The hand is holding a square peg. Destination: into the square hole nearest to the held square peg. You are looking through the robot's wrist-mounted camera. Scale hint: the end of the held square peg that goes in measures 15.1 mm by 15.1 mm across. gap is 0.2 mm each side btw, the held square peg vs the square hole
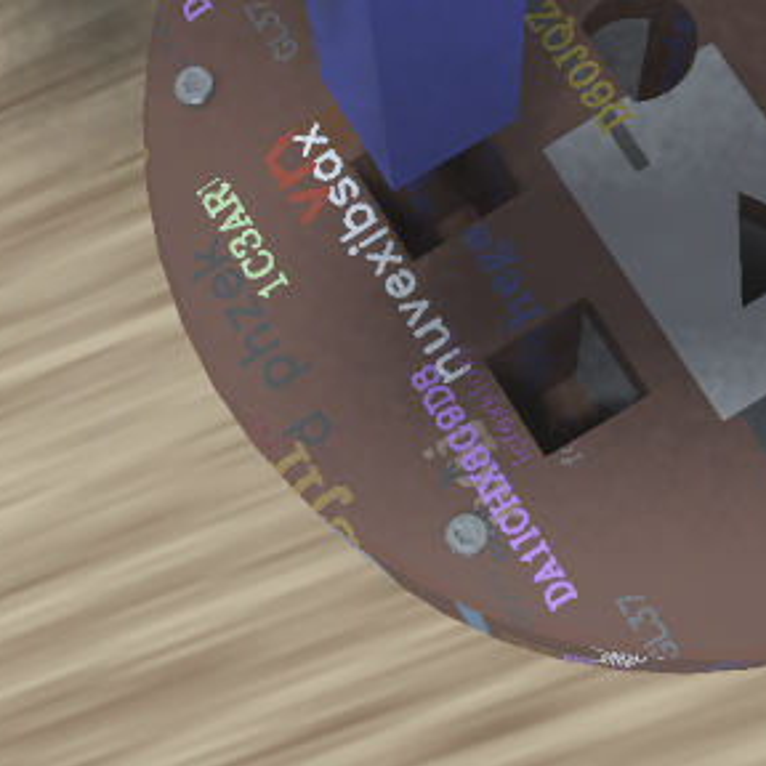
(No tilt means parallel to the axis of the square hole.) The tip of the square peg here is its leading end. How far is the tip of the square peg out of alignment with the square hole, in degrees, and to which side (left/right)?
4 degrees, left
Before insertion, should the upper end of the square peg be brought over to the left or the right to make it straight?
left
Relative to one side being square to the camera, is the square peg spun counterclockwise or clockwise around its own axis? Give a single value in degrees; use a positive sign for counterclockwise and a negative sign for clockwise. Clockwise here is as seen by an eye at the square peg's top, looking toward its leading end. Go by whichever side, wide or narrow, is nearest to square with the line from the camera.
26
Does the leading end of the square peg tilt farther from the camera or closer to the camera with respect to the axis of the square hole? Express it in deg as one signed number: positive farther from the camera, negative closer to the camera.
-1
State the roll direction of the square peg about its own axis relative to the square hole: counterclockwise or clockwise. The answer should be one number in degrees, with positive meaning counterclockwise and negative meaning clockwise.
0
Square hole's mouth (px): [435, 173]
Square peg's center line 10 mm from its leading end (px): [413, 28]
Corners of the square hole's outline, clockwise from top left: [349, 157], [457, 88], [524, 188], [412, 259]
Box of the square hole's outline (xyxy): [349, 88, 524, 259]
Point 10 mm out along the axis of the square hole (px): [426, 121]
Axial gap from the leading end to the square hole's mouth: 14 mm
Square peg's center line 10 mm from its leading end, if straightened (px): [406, 31]
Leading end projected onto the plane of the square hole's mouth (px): [432, 175]
